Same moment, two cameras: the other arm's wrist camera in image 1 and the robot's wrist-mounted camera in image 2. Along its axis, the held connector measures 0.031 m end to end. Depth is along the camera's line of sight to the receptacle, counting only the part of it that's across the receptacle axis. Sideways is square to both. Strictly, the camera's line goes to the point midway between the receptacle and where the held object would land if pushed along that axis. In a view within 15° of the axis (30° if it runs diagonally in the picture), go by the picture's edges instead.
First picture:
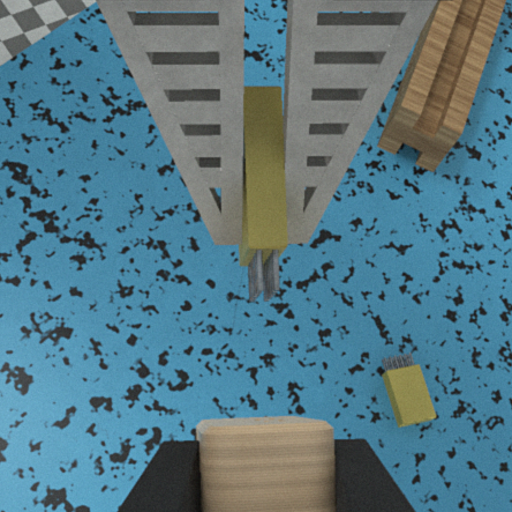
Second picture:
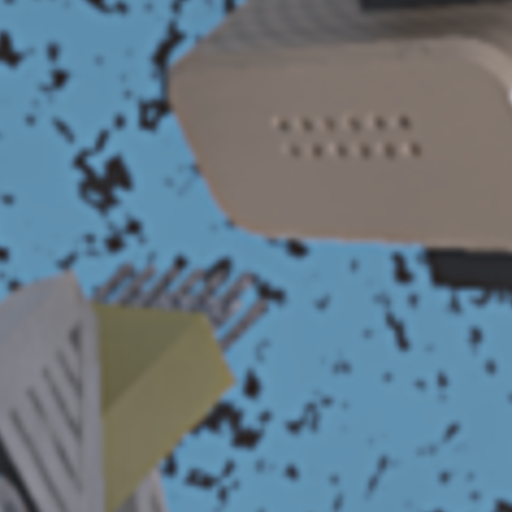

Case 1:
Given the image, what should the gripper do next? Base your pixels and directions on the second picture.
It's lined up and straight, so guide it straight in.

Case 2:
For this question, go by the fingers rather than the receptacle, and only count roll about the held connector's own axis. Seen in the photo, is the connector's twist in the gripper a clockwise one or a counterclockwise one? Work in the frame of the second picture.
It's a counterclockwise twist.

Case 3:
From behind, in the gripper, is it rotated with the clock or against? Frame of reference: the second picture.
against
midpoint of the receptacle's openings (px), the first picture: [268, 420]
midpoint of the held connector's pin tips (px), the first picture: [263, 296]
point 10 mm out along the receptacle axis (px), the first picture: [266, 359]
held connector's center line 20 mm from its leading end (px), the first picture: [259, 175]
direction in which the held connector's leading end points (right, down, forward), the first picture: [0.04, 1.00, -0.01]
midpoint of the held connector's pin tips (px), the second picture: [194, 284]
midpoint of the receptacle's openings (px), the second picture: [344, 137]
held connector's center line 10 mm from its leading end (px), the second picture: [111, 366]
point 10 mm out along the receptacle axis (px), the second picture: [273, 207]
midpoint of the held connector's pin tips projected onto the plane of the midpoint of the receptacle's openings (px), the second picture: [344, 137]
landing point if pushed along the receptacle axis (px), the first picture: [268, 420]
